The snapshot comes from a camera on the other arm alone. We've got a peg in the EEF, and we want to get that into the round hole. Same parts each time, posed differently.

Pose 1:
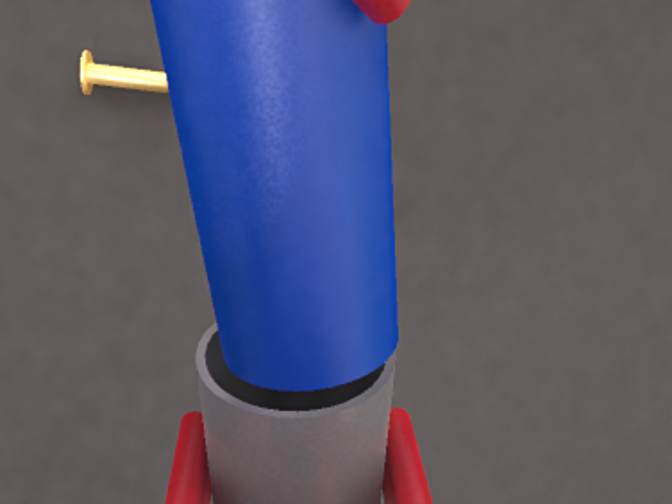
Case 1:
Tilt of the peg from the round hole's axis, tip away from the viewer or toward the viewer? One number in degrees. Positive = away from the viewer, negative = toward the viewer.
-5
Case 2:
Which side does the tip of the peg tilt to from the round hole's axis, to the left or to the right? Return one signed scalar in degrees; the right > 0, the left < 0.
6
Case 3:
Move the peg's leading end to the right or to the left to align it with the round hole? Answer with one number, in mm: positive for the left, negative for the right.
2.4
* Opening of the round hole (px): [295, 351]

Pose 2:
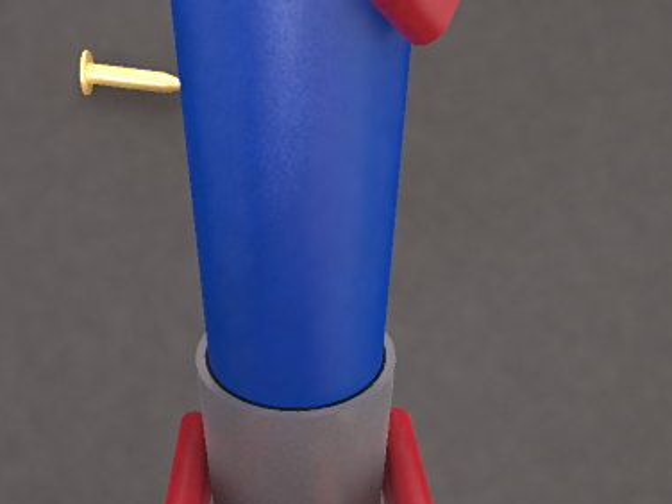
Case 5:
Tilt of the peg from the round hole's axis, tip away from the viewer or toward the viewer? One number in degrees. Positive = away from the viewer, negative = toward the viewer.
0
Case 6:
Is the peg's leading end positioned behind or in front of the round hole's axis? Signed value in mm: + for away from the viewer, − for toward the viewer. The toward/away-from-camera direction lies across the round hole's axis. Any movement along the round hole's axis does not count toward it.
0.0
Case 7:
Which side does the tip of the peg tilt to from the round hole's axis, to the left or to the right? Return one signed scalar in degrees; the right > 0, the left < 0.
0
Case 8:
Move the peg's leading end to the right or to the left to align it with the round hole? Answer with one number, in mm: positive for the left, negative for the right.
0.0
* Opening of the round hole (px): [295, 351]

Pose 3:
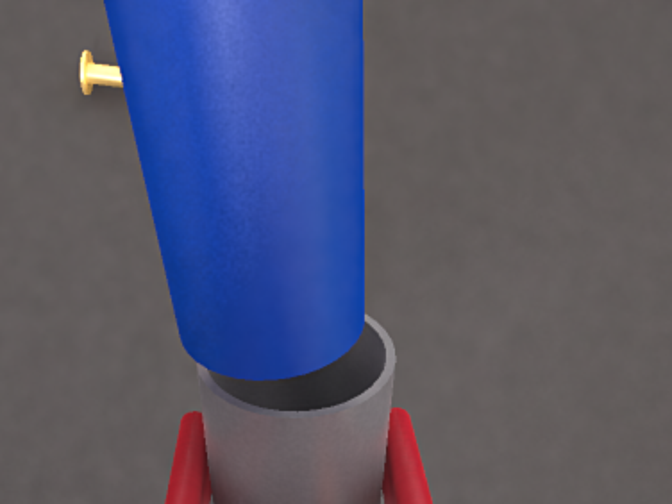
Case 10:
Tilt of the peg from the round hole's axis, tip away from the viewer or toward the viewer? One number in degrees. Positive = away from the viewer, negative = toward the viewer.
2
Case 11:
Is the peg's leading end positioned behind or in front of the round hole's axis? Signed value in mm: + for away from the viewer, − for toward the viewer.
-3.3
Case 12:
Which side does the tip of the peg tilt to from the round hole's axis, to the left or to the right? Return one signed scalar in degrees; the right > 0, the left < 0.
4
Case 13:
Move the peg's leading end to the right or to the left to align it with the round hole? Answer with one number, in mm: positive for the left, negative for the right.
-3.7
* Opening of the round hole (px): [295, 351]

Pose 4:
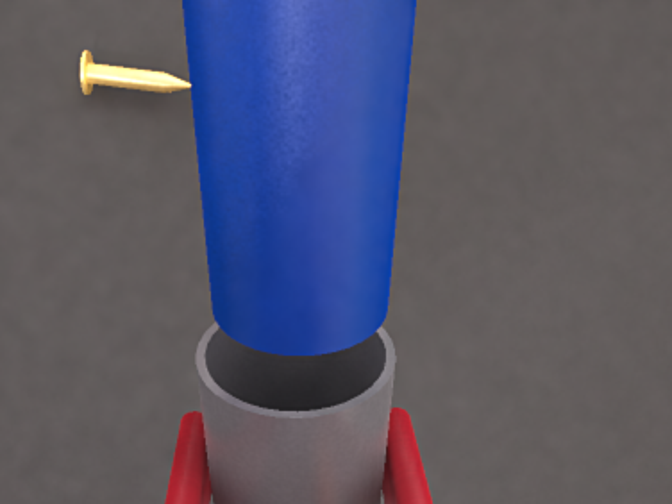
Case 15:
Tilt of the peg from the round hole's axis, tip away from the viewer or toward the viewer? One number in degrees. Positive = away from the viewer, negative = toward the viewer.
0
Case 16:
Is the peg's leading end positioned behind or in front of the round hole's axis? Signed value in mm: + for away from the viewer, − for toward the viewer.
4.2
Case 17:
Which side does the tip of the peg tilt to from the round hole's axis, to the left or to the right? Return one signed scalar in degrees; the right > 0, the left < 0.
0
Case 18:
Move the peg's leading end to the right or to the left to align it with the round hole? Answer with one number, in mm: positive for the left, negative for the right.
0.7
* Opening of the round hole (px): [295, 351]

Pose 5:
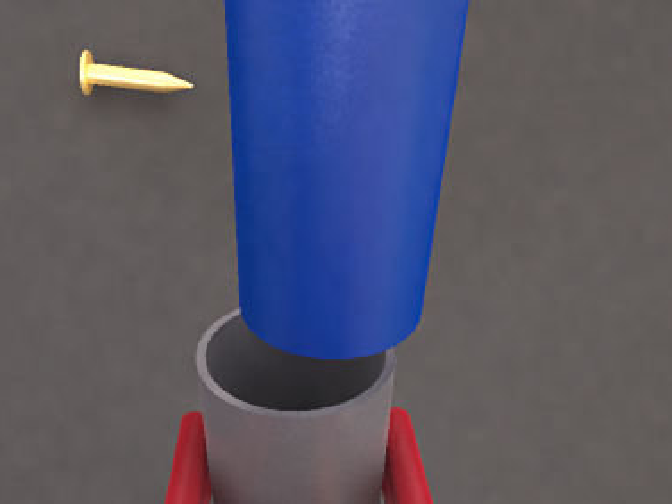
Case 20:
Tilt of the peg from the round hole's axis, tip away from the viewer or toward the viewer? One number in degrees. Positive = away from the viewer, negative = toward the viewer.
1
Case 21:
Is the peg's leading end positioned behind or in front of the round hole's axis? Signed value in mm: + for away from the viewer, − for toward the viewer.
0.9
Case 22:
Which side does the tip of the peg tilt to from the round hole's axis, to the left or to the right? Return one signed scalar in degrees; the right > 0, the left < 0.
-1
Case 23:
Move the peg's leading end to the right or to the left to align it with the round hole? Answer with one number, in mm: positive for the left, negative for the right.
5.5
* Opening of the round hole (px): [295, 351]

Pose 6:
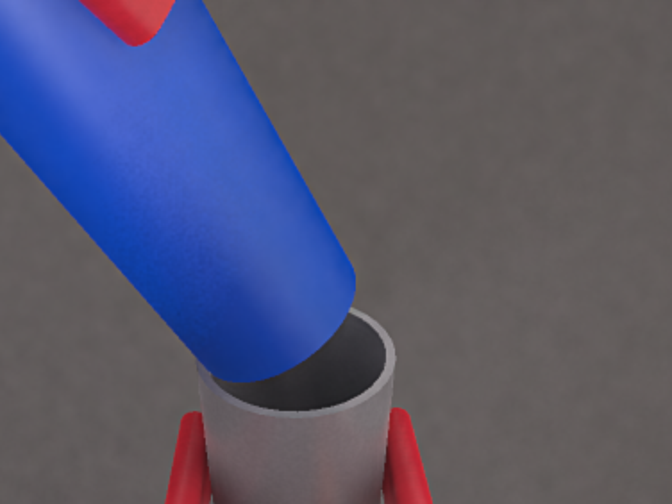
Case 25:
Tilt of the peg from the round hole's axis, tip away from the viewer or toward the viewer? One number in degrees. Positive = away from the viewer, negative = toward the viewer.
8
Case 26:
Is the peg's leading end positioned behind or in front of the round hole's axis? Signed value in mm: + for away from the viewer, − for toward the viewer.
1.7
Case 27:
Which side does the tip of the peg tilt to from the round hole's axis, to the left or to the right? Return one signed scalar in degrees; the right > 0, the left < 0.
27
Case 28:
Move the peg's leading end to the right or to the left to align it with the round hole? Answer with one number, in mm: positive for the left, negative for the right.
-3.4
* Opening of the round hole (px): [295, 351]

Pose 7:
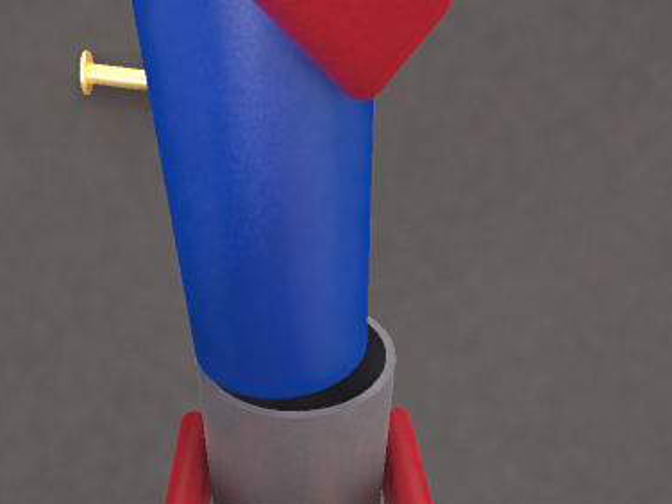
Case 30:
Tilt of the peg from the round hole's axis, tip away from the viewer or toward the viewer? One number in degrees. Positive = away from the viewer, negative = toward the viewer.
2
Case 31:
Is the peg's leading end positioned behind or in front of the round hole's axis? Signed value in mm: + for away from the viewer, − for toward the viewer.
2.0
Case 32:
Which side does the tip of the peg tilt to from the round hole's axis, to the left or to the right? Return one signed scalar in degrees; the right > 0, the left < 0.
2
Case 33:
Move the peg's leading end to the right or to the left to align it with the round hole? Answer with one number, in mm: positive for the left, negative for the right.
-2.4
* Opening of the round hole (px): [295, 351]

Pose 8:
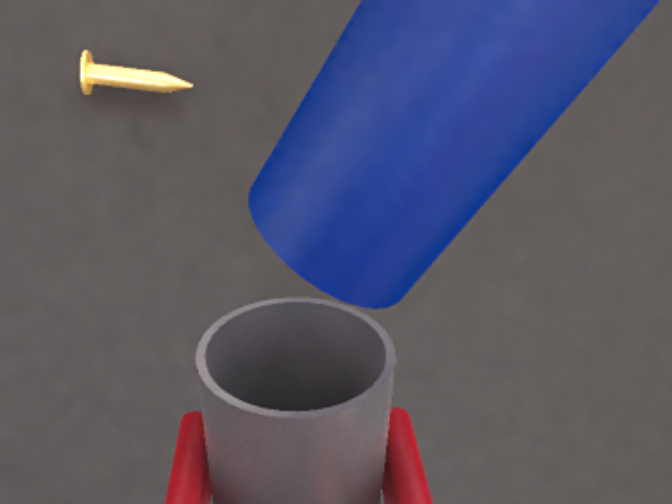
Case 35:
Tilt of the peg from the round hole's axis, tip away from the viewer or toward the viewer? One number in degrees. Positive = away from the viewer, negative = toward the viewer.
5
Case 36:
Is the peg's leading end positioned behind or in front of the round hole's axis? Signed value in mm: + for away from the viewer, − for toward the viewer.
5.2
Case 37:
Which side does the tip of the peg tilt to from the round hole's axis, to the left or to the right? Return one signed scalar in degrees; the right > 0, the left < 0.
-31
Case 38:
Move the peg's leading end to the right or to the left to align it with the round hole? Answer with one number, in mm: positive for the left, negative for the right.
5.4
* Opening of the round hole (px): [295, 351]
